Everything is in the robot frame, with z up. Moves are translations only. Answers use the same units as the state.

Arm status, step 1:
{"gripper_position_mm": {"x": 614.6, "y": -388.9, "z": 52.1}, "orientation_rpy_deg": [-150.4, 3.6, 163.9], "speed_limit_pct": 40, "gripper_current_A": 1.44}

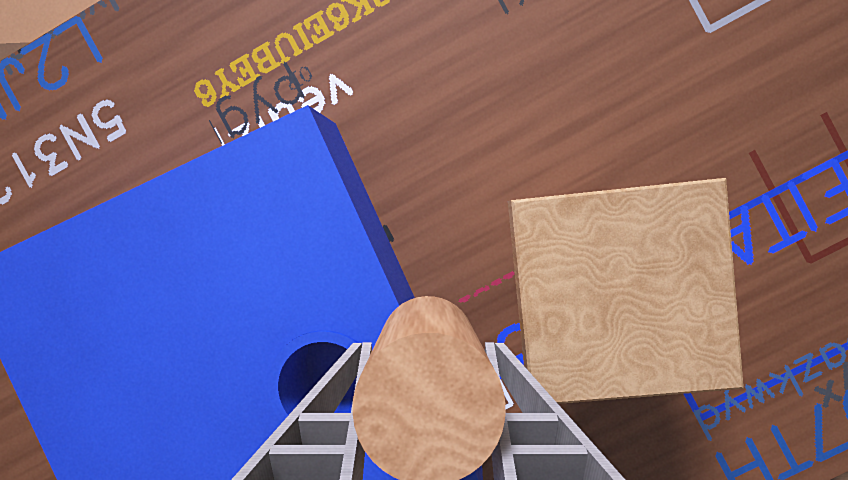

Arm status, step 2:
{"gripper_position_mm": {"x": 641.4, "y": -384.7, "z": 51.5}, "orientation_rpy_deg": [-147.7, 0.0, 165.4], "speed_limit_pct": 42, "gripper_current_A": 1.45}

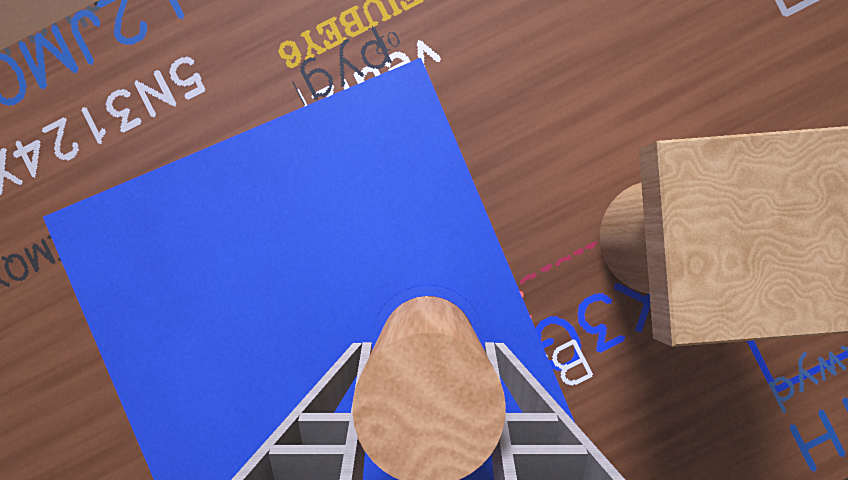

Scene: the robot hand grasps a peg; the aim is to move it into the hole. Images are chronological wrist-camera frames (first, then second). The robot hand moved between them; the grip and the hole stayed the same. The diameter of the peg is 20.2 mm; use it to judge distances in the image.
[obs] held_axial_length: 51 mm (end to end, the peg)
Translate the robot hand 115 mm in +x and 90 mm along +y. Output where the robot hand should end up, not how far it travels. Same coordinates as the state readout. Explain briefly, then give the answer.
Now at {"x": 641.4, "y": -384.7, "z": 51.5}
Move by {"x": 115.0, "y": 90.0, "z": 0.0}
x: 641.4 + 115.0 = 756.4
y: -384.7 + 90.0 = -294.7
z: 51.5 + 0.0 = 51.5
So: {"x": 756.4, "y": -294.7, "z": 51.5}

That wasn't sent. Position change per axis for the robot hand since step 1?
{"x": 26.8, "y": 4.2, "z": -0.6}
